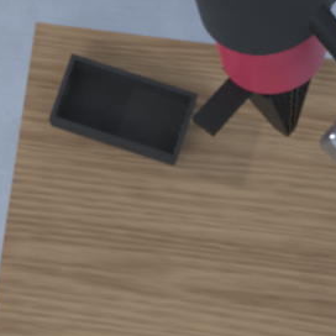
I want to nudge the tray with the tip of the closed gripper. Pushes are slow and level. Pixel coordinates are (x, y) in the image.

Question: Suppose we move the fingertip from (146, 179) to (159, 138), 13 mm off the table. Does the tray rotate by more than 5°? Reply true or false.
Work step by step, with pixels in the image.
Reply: In the image, it goes mostly up.
The center of mass is at (123, 111).
The push's line passes right of the center of mass.
Pushing up, right of the center of mass, turns it counterclockwise.
Answer: true
